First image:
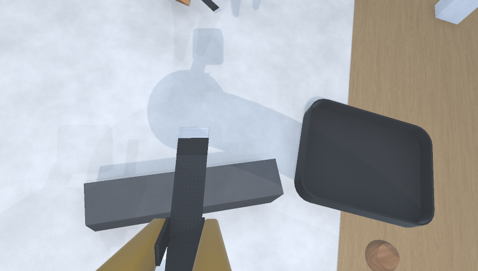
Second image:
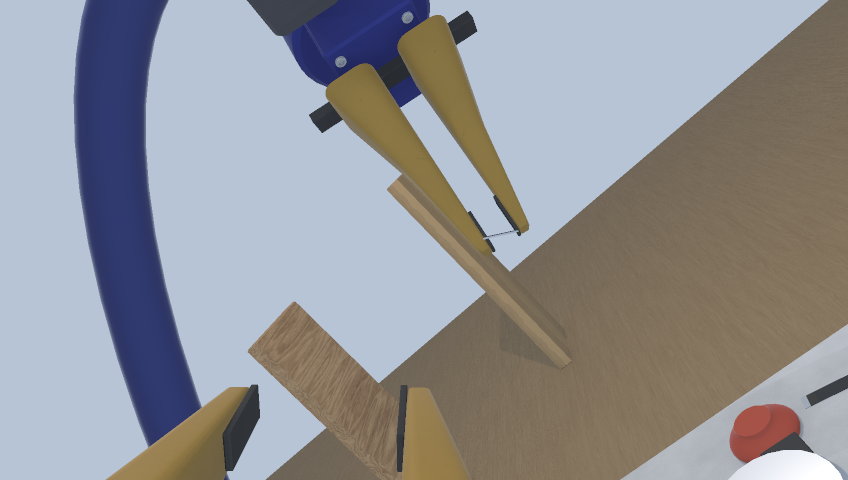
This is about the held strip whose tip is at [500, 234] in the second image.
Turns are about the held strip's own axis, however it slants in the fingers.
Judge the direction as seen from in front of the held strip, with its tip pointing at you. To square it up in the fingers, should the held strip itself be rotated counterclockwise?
Yes
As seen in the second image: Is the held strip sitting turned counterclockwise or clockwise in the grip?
Clockwise
